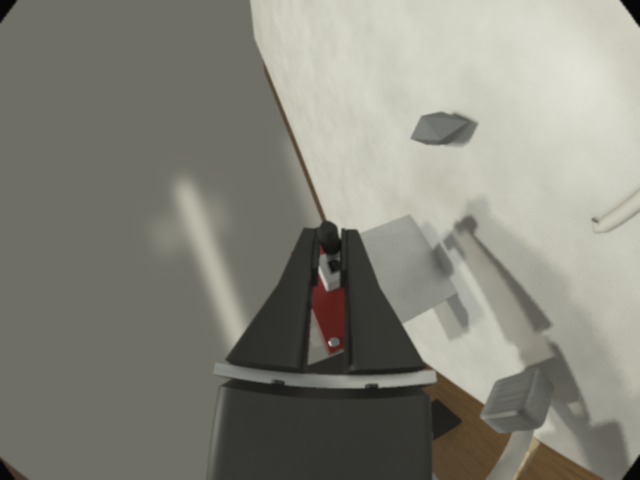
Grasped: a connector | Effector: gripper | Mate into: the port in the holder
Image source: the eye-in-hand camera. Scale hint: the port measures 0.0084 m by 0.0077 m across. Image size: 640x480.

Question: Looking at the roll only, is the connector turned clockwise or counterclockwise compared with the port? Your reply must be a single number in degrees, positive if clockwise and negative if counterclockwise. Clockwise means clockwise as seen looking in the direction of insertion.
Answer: 24
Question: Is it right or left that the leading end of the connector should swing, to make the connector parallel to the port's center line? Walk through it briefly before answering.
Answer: Leading end at [333, 253]
30 mm back along its center line: [328, 234]
If it were straight, that would be at [332, 228]
The difference has a component of 4.4 px left
At about 1.94 px/mm, that's 4.4 / 1.94 = 2.3 mm
Its rear end leans asin(2.3 / 30) = 4° that way, so its leading end points right
So: Left
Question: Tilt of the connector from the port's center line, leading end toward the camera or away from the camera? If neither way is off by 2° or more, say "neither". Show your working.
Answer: If it were straight, the connector would be seen about 26° from end-on
It's seen about 20° from end-on
Its rear end leans 26 - 20 = 6° toward the camera, so its leading end points away from the camera
So: Away
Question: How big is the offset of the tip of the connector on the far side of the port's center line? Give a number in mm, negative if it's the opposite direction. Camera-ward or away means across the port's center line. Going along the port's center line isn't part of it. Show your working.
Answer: Leading end at [333, 253], port at [334, 265]
Gap along the axis ≈ 6.1 mm
Pushed straight in, it lands at [333, 257]
Its miss has a component of 7.3 px away from the camera
Scale that way ≈ 1.42 px/mm
Offset = 7.3 / 1.42 = 5.1 mm
So: 5.1
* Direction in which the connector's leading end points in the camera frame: [0.13, 0.38, 0.91]
